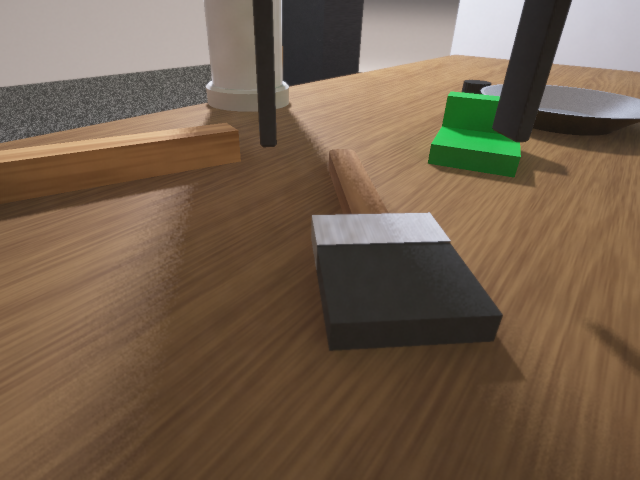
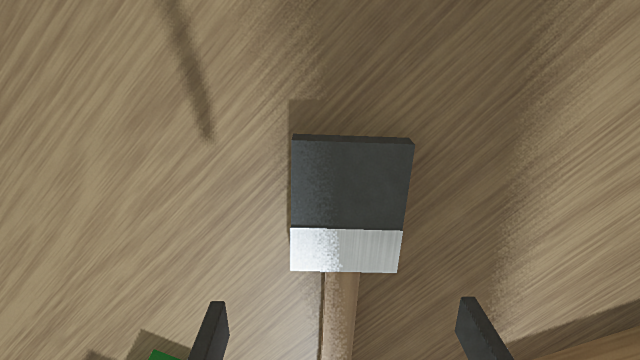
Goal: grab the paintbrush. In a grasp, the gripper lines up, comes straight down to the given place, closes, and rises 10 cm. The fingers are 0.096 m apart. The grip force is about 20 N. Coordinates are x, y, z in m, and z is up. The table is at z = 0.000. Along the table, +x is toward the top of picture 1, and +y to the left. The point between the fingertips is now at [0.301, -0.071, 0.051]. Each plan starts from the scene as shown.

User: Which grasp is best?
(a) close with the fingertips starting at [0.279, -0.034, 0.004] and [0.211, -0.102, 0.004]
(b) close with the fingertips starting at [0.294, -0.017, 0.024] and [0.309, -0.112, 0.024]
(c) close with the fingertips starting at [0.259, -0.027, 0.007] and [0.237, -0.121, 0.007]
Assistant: (c)
